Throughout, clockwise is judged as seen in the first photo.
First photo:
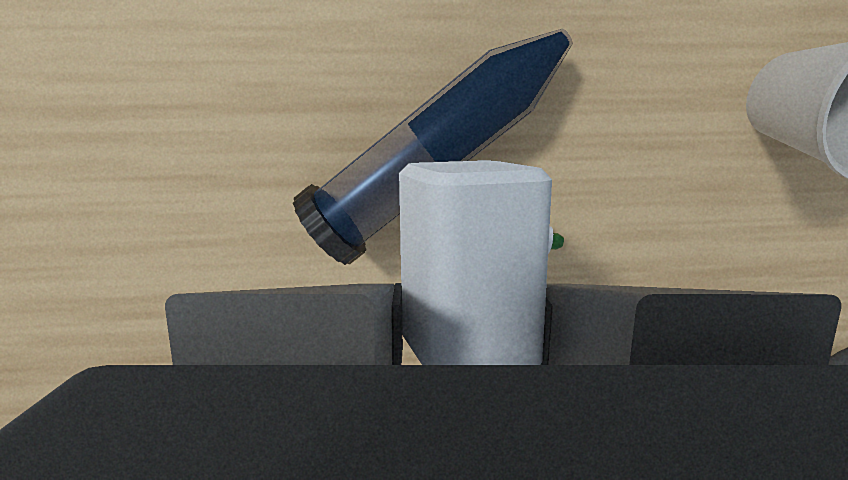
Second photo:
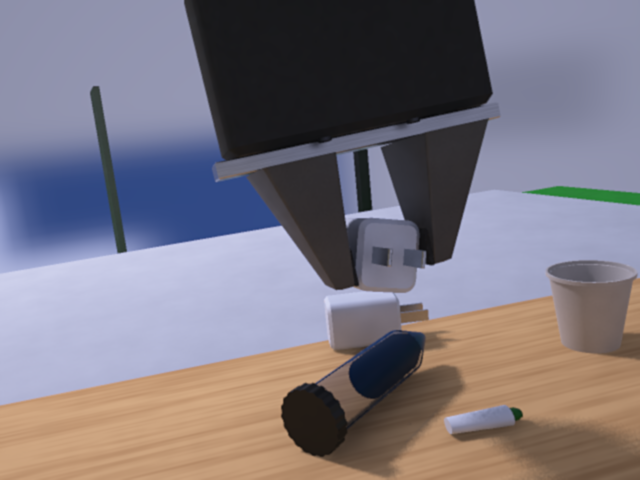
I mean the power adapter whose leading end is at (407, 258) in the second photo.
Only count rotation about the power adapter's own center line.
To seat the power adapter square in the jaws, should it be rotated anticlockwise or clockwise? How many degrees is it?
Clockwise, 18°
